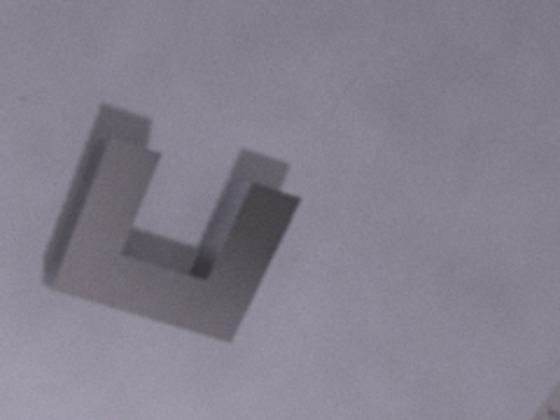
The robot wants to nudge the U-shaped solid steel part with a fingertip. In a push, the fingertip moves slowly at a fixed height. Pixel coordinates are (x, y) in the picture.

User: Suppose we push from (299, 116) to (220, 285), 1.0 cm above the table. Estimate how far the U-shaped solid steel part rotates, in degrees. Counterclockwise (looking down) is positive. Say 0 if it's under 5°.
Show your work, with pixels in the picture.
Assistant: In the picture, it goes mostly down.
The center of mass is at (160, 254).
The push's line passes right of the center of mass.
Pushing down, right of the center of mass, turns it clockwise.
Answer: -37
